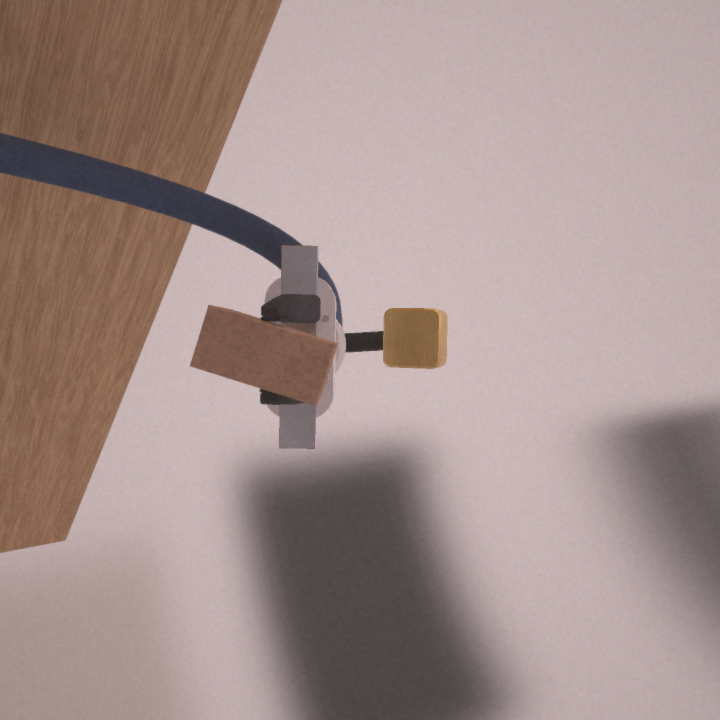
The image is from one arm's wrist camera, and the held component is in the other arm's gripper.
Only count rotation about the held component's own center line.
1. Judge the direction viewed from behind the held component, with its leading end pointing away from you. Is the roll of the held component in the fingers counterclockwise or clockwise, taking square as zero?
Counterclockwise

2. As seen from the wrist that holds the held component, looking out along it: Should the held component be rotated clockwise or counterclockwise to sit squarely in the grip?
Clockwise
